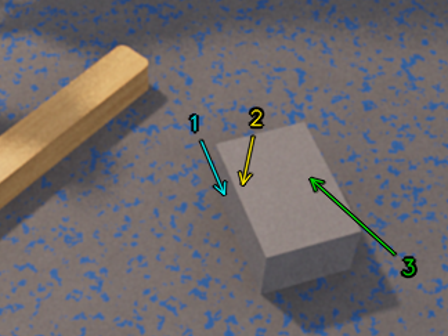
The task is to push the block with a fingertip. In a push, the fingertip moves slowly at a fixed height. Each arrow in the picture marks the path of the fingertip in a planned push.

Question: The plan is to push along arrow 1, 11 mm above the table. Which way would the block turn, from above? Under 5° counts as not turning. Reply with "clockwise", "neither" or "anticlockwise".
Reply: anticlockwise
